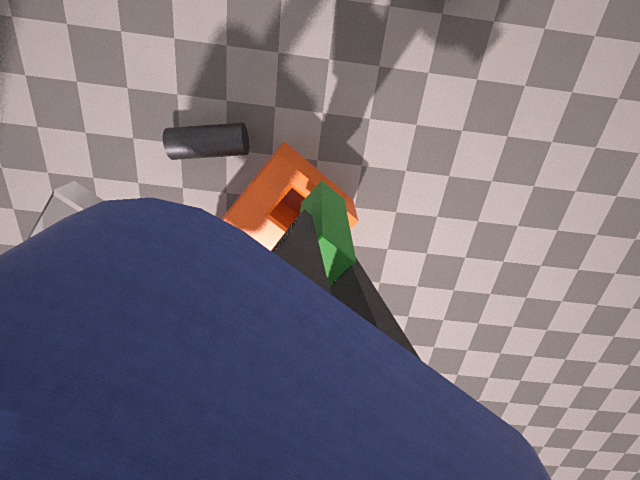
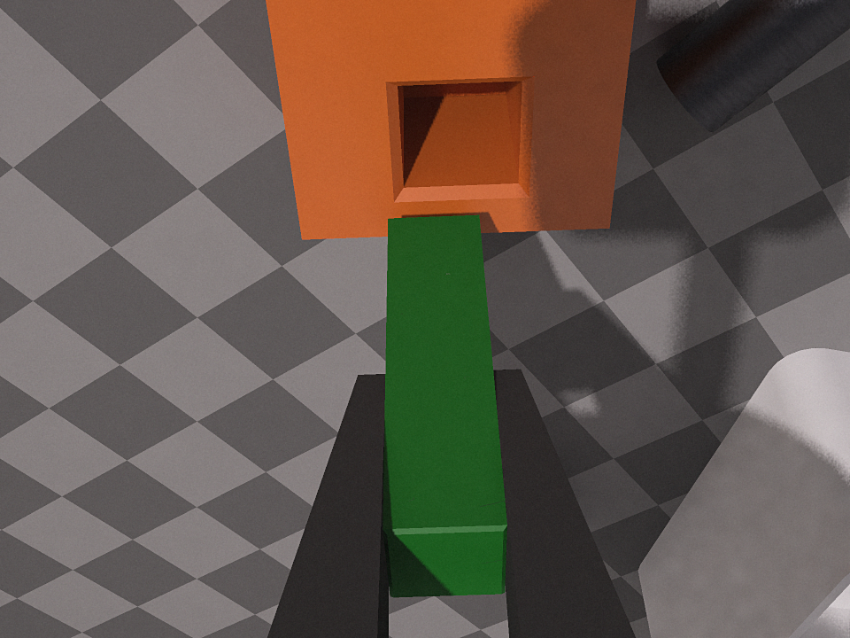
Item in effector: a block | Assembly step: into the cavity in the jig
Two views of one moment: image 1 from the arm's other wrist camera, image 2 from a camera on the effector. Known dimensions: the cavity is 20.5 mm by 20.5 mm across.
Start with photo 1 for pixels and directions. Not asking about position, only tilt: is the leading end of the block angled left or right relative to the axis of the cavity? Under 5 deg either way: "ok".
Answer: ok
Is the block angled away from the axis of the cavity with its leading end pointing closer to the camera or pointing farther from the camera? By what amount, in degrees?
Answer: 0 deg
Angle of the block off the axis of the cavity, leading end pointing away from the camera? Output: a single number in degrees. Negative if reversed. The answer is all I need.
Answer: 0
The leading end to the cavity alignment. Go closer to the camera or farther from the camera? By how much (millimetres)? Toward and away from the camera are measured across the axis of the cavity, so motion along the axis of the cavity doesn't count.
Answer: 11.5 mm farther
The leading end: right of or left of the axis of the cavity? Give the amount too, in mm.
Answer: 14.4 mm right
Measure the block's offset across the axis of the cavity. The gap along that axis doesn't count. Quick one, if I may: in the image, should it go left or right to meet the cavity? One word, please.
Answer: left
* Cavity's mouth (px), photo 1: (294, 213)
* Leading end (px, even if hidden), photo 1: (323, 200)
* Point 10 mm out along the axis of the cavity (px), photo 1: (293, 220)
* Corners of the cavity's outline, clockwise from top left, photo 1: (291, 188), (321, 212), (297, 237), (268, 215)
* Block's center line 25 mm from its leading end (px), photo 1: (323, 219)
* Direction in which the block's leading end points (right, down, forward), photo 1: [0.00, -0.44, 0.90]
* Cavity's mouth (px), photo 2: (460, 142)
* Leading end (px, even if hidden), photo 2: (434, 250)
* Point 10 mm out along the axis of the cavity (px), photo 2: (463, 176)
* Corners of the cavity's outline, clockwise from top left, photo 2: (397, 91), (523, 86), (519, 189), (403, 193)
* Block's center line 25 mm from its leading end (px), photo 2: (438, 350)
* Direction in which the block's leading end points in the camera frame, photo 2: [-0.01, -0.69, 0.73]
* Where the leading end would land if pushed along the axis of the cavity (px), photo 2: (433, 226)
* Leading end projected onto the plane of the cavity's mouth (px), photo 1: (323, 196)
